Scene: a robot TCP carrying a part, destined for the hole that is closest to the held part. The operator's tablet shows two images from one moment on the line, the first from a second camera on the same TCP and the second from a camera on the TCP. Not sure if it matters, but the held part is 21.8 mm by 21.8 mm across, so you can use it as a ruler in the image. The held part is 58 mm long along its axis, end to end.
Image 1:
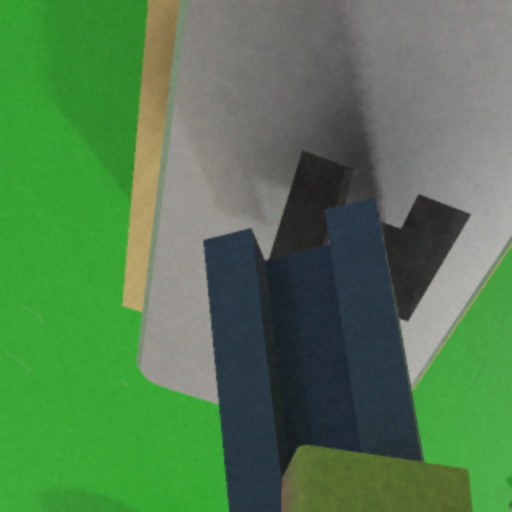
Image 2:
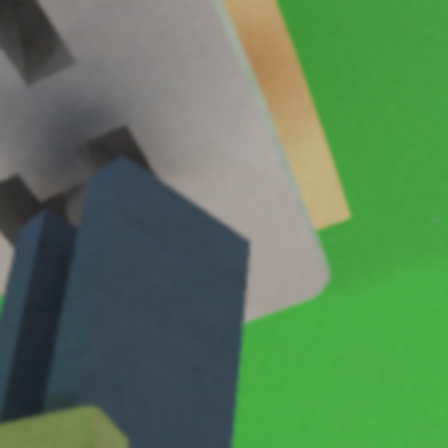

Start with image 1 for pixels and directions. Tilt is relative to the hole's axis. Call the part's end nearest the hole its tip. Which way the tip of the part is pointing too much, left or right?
It points too much to the left.
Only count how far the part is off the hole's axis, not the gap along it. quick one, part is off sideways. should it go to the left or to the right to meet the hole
to the right
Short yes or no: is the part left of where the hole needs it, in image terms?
Yes
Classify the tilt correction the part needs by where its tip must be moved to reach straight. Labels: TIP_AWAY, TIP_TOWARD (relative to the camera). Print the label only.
TIP_AWAY
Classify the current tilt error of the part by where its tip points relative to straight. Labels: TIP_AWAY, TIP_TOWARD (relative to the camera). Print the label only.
TIP_TOWARD
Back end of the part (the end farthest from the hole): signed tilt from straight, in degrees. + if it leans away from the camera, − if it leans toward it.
2°
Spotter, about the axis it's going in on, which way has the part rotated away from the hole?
Counterclockwise
